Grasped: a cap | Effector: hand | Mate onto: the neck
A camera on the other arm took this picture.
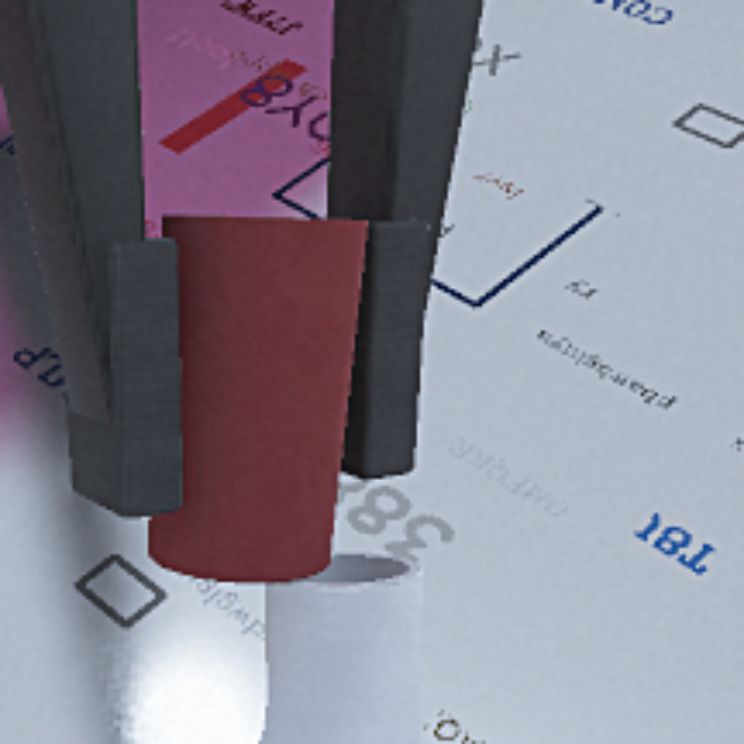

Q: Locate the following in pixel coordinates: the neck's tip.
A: (343, 568)
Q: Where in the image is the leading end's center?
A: (238, 557)
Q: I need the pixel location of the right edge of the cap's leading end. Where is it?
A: (329, 563)
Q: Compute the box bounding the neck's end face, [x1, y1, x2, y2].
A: [265, 552, 423, 587]
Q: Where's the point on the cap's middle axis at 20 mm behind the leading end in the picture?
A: (253, 351)
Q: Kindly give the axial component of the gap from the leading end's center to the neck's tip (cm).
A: 0.11
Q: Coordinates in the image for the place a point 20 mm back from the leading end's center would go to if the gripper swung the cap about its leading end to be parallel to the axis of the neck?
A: (233, 351)
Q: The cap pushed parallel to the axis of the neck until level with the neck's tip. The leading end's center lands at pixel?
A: (238, 568)
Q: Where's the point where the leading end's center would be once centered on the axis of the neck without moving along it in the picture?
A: (343, 557)
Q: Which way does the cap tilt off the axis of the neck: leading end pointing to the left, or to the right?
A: Left
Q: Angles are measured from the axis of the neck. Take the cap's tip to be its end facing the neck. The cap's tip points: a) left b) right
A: a
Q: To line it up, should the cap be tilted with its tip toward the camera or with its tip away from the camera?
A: Tilt it 3° with its tip toward the camera.
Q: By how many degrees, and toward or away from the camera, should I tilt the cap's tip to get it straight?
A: 3 degrees, toward the camera.
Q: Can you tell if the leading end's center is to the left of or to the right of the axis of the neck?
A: Left
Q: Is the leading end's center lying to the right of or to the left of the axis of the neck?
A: Left
